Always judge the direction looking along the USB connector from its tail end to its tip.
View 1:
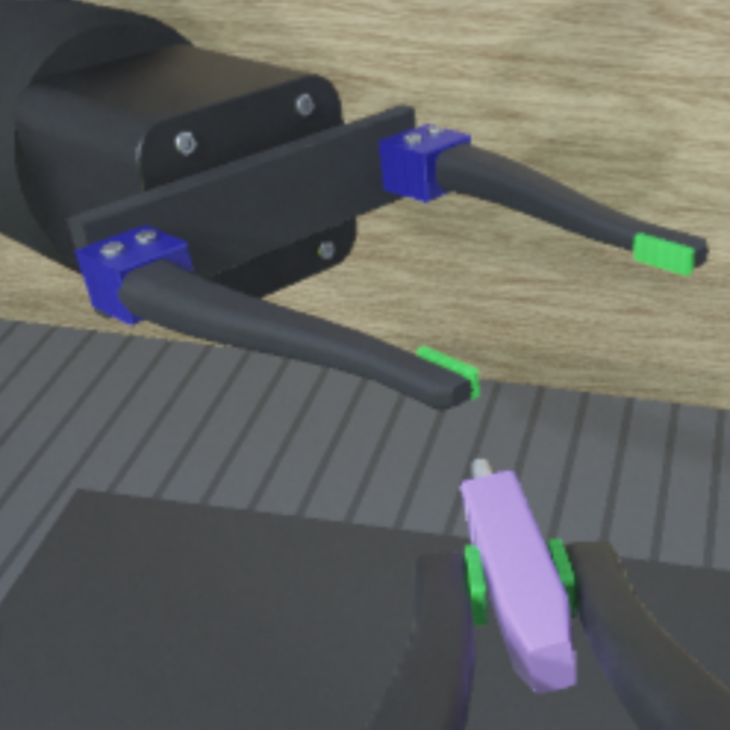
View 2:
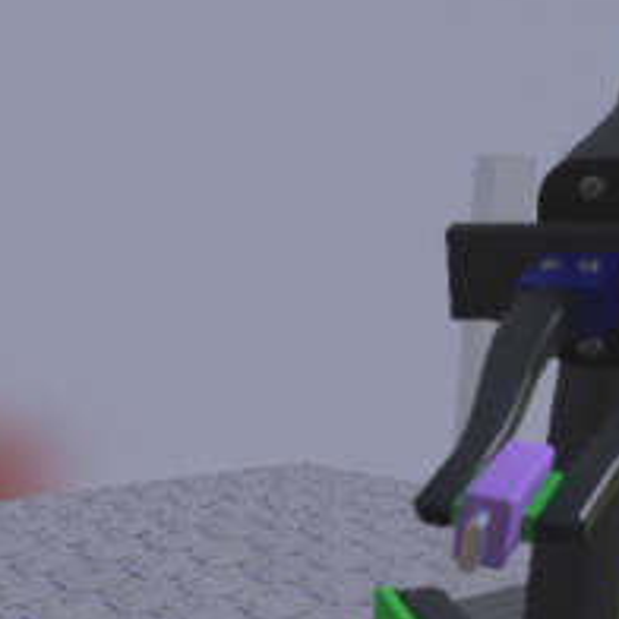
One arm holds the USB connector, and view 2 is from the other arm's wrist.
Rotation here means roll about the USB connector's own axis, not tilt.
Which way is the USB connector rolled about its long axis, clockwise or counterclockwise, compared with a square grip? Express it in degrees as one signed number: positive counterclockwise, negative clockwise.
6
